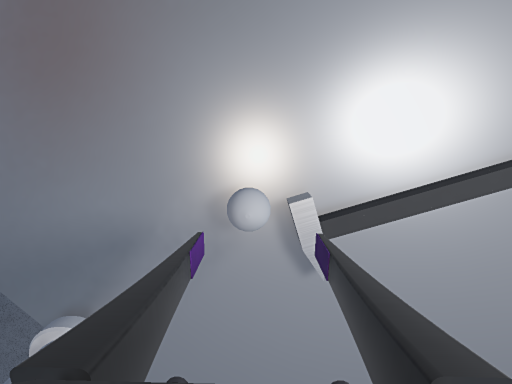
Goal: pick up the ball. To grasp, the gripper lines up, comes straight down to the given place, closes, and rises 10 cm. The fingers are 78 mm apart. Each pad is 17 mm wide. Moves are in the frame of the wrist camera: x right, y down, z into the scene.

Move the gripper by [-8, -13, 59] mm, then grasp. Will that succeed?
Yes

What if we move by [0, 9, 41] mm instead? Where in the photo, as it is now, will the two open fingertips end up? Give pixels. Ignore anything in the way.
[214, 242] and [303, 243]

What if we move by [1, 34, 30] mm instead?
[213, 276] and [307, 277]

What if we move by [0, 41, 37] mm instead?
[213, 280] and [304, 281]

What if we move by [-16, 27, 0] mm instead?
[181, 281] and [291, 283]

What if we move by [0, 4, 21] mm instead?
[210, 241] and [308, 243]

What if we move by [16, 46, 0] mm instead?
[226, 307] and [337, 309]

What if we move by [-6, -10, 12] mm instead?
[199, 226] and [303, 227]
